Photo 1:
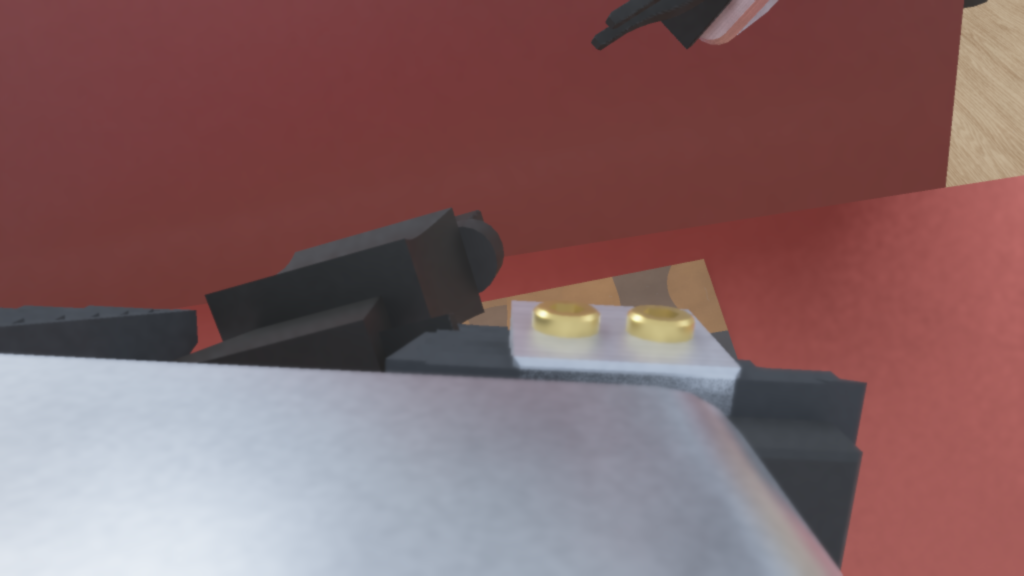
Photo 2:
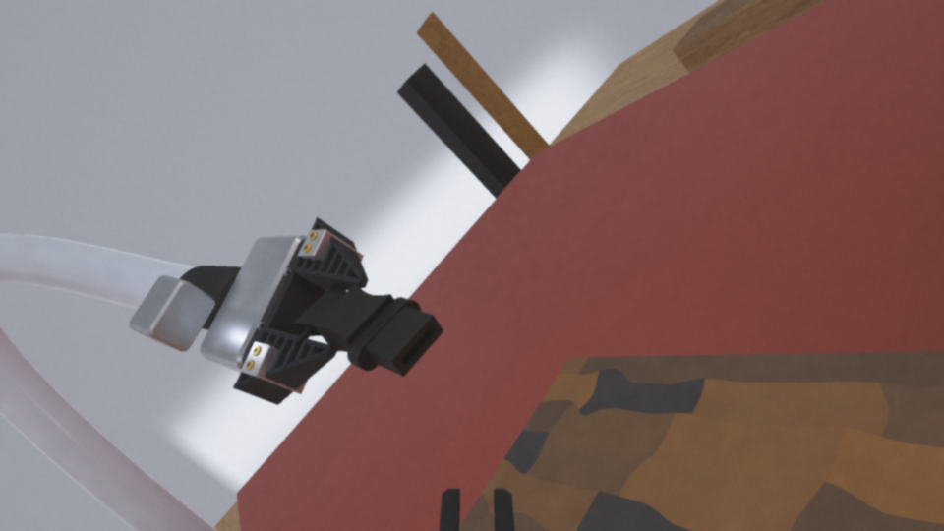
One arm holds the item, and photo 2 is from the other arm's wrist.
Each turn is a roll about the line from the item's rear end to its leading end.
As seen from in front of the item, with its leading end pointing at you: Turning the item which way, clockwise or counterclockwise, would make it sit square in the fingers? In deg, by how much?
counterclockwise, 20°
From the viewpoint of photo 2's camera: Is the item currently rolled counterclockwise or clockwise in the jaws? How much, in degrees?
clockwise, 20°
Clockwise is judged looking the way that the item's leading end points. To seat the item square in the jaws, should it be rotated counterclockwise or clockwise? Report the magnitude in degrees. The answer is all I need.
clockwise, 20°
